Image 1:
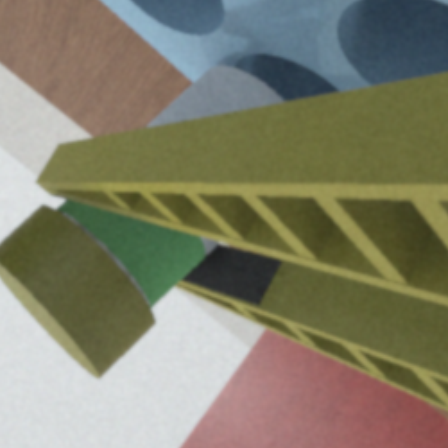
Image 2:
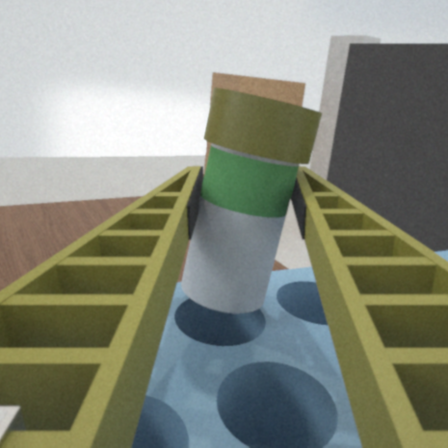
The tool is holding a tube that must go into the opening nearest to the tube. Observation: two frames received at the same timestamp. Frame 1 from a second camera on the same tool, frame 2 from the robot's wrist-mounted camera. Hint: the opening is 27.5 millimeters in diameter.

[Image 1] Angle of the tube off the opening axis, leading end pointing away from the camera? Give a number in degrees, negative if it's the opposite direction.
1
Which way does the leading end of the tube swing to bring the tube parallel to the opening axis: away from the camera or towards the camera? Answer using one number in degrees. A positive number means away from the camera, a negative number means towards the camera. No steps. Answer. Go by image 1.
-1
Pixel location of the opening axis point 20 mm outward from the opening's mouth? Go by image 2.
(227, 256)
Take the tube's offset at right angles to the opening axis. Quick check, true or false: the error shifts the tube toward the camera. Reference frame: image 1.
False
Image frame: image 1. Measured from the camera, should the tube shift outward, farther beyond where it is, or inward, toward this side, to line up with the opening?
Inward
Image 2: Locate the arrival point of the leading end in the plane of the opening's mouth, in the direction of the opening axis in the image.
(221, 304)
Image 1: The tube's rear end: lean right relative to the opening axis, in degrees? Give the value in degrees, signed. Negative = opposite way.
-8
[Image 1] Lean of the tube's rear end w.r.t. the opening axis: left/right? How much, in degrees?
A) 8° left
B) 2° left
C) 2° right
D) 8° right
A
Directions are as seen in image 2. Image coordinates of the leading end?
(222, 293)
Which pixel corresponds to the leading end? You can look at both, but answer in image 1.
(256, 113)
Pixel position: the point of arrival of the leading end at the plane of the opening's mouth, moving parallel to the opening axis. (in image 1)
(266, 99)
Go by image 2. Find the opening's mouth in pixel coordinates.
(220, 316)
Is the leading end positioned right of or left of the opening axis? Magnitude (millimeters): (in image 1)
left, 4.6 mm
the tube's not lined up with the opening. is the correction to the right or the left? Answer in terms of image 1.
to the right
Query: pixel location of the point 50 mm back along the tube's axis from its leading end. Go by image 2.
(259, 138)
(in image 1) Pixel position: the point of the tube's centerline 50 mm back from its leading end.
(82, 277)
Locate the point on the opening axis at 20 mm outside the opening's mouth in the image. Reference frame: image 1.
(235, 178)
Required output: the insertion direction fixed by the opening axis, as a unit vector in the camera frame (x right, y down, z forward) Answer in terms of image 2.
[-0.11, 0.96, 0.26]
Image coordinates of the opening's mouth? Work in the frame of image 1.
(294, 102)
